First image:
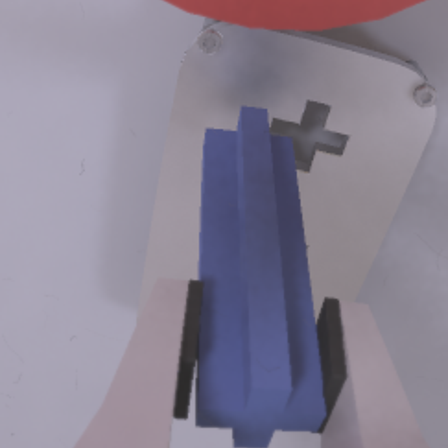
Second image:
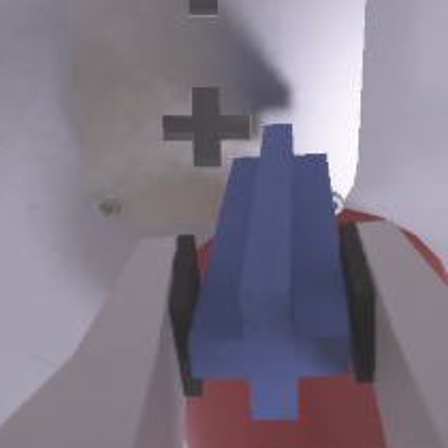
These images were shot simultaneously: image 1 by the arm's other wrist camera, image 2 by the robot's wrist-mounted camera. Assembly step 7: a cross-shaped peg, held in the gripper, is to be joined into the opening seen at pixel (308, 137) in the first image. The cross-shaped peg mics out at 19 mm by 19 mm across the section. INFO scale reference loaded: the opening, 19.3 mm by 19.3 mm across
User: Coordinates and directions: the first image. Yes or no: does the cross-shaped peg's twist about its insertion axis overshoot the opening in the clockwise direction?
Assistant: No
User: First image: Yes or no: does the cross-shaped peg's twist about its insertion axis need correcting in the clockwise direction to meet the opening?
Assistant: Yes
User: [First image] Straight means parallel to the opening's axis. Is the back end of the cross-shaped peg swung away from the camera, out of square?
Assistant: Yes
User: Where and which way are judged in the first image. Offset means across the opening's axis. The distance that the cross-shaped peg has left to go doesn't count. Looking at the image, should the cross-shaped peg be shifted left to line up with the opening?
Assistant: No
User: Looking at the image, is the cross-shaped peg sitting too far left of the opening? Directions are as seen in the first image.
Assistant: Yes
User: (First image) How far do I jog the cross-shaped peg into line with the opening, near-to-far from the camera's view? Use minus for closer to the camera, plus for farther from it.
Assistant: +7 mm
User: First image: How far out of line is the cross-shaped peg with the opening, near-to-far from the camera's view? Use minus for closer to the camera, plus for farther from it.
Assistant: -7 mm
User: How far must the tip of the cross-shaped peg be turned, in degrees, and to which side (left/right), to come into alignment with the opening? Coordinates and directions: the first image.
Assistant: 2 degrees, right
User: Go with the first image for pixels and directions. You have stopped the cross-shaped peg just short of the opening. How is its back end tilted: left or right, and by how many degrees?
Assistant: Right, 2°
